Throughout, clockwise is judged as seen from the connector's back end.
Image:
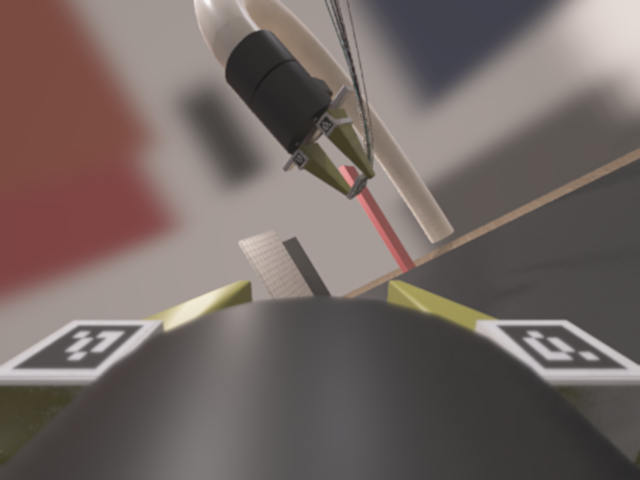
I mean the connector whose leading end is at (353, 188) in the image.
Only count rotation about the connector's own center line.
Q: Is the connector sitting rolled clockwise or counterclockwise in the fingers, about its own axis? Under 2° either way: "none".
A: clockwise

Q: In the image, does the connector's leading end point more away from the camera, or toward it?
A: toward
